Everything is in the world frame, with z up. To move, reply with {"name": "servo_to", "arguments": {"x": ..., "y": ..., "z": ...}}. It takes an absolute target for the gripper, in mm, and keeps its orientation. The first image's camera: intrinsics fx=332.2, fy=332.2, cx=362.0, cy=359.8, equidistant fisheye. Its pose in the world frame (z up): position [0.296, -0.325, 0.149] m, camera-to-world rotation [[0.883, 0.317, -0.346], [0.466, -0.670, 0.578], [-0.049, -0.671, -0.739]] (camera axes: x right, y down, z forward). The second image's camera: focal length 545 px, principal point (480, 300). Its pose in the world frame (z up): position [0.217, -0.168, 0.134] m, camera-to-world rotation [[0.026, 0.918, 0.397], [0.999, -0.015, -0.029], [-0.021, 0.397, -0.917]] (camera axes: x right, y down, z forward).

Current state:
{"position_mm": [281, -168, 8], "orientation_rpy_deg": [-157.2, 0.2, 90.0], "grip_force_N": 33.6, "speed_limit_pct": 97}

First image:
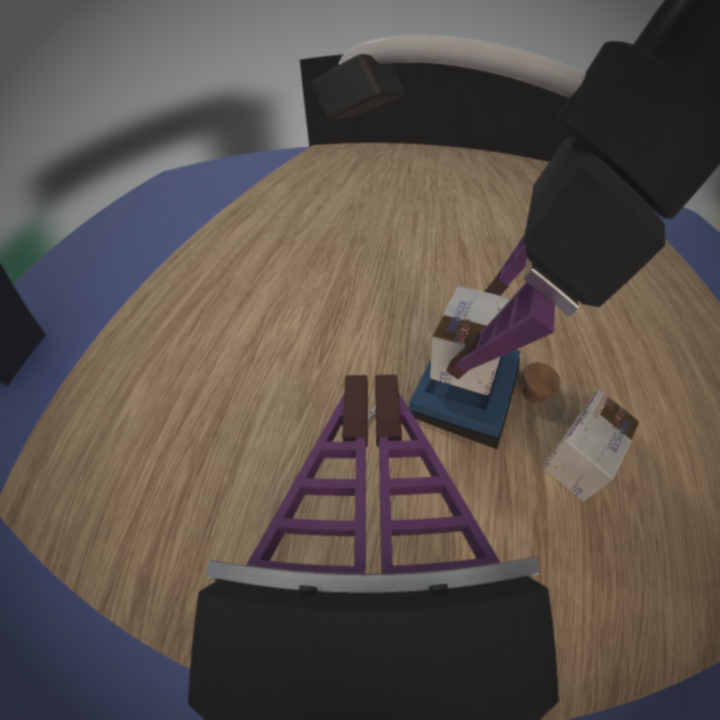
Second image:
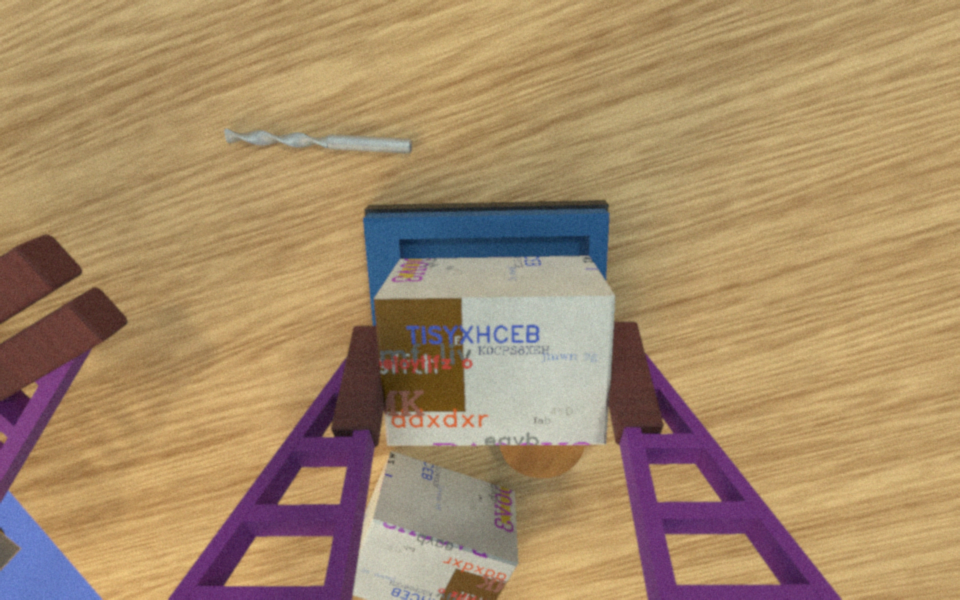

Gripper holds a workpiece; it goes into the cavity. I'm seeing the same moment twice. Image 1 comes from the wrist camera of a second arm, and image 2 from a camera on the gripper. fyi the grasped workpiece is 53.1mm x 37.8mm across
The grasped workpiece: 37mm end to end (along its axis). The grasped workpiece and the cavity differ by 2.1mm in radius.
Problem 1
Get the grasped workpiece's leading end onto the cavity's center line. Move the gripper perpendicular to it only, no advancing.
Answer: {"name": "servo_to", "arguments": {"x": 280, "y": -168, "z": 8}}
